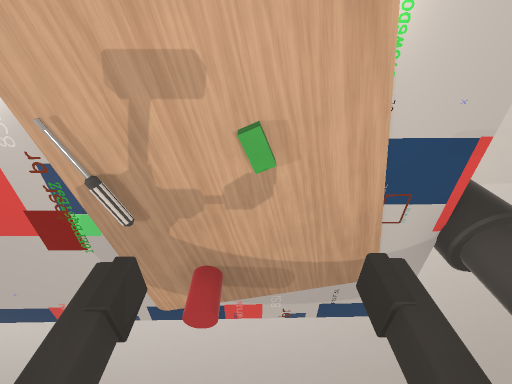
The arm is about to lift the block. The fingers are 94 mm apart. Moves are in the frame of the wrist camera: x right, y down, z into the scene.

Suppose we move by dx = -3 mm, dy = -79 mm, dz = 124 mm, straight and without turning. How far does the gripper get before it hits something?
About 140 mm

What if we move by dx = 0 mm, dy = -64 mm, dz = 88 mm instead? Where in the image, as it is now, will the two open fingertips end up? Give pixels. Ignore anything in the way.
[194, 155] and [312, 154]

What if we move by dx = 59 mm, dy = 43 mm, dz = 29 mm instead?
[275, 333] and [444, 330]
